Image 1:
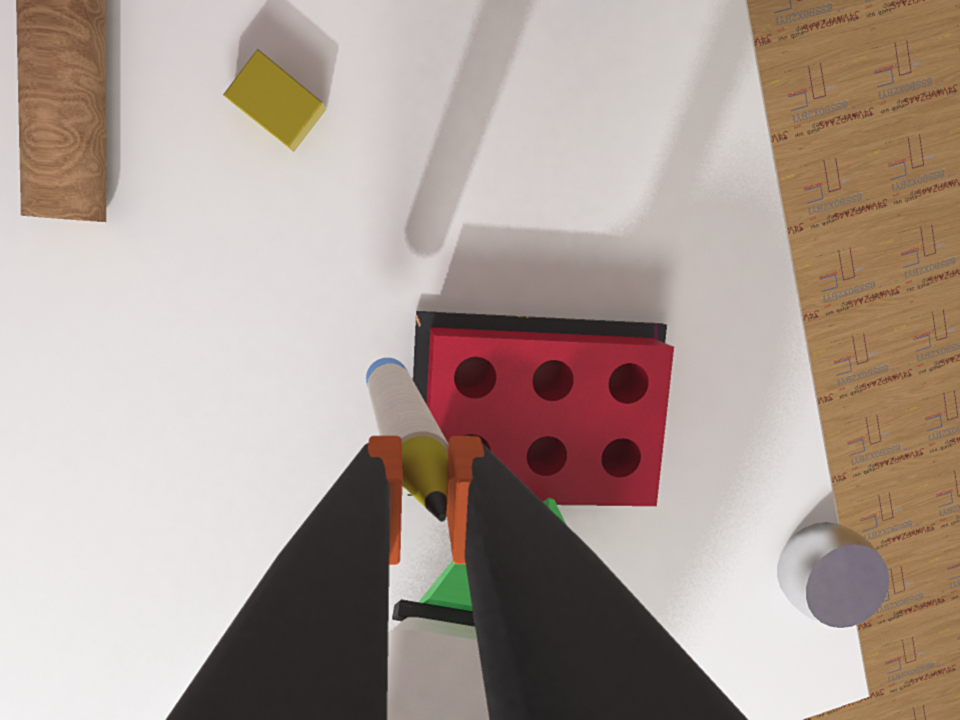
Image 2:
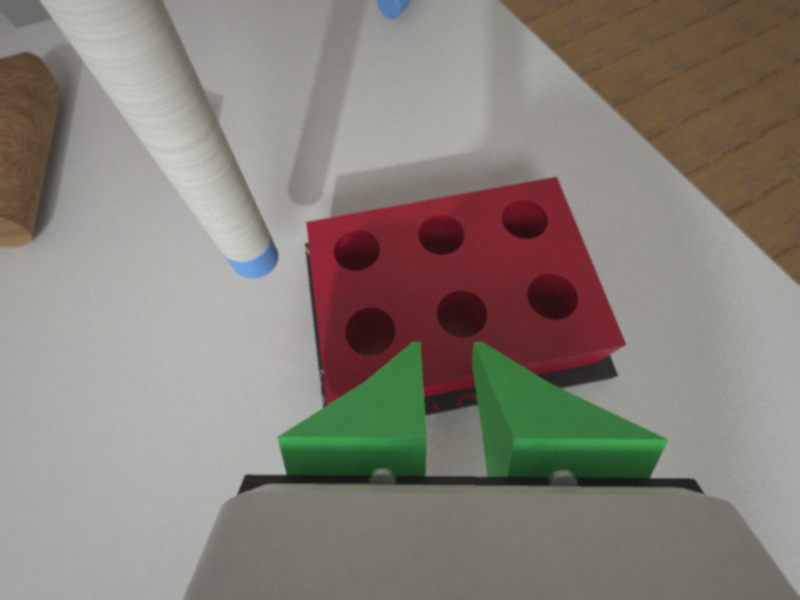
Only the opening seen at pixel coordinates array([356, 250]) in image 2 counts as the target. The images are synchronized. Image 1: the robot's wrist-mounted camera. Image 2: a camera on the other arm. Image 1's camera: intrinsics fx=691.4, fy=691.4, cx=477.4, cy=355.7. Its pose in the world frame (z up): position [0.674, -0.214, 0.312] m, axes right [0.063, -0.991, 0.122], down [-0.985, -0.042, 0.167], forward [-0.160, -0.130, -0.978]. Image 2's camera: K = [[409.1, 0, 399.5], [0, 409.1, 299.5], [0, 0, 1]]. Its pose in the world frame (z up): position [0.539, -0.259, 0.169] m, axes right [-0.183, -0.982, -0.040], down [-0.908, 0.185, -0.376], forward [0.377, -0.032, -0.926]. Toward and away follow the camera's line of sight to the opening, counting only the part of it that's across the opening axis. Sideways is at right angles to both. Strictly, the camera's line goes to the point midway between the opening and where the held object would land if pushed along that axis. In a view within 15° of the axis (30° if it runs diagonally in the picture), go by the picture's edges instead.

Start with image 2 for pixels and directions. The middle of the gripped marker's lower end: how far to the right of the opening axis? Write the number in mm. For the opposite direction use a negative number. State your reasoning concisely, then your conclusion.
Leading end at (255, 259), opening at (356, 250)
Gap along the axis ≈ 6.8 mm
Pushed straight in, it lands at (262, 267)
Its miss has a component of 91.8 px to the left
Scale that way ≈ 2.65 px/mm
Offset = 91.8 / 2.65 = 34.6 mm
So: -34.6
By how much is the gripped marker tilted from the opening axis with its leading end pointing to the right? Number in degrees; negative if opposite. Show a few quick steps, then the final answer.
Leading end at (255, 259)
50 mm back along its center line: (200, 164)
If it were straight, that would be at (183, 166)
The difference has a component of 16.7 px to the right
At about 4.11 px/mm, that's 16.7 / 4.11 = 4.1 mm
Its tail end leans asin(4.1 / 50) = 5° that way, so its leading end points to the left
So: -5
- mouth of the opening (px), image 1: (475, 377)
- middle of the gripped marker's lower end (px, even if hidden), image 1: (386, 377)
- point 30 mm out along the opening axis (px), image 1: (484, 393)
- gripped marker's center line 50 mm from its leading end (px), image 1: (399, 408)
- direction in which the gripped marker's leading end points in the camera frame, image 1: [-0.21, -0.18, 0.96]
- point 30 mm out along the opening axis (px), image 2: (343, 203)
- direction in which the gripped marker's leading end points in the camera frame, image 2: [-0.05, 0.39, 0.92]
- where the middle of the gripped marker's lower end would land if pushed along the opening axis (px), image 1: (387, 374)
